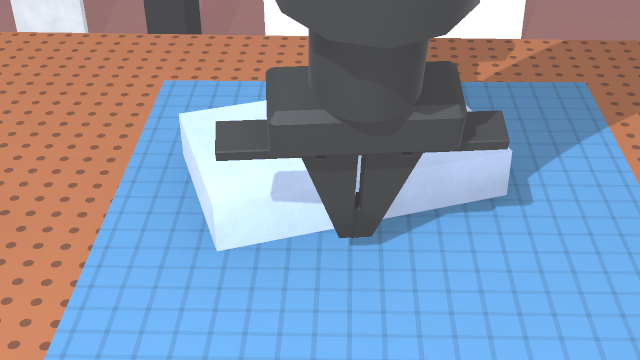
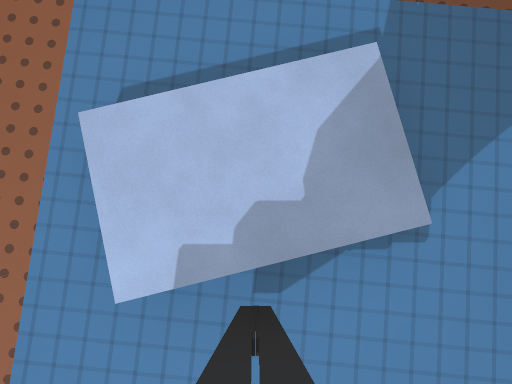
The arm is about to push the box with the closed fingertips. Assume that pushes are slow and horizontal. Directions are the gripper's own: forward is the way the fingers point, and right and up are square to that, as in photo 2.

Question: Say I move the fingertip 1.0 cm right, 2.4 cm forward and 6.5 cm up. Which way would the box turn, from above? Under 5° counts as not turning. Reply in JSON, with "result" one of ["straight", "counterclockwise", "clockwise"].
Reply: {"result": "counterclockwise"}

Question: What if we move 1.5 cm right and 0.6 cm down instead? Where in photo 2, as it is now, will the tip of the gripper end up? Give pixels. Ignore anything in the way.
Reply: (285, 324)

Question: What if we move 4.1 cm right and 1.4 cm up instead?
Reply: (340, 288)

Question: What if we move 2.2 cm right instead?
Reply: (299, 313)

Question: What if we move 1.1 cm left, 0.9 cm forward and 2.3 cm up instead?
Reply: (234, 262)
